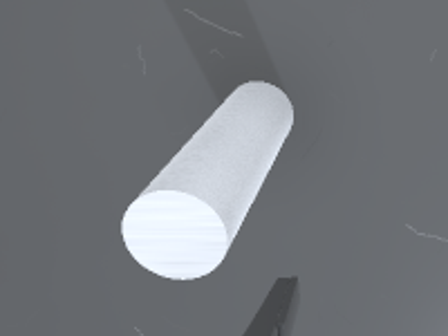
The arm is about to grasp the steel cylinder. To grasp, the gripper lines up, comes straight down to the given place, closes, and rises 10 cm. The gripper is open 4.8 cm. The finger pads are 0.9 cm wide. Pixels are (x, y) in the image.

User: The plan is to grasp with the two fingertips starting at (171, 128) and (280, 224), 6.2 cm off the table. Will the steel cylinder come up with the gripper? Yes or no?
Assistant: Yes
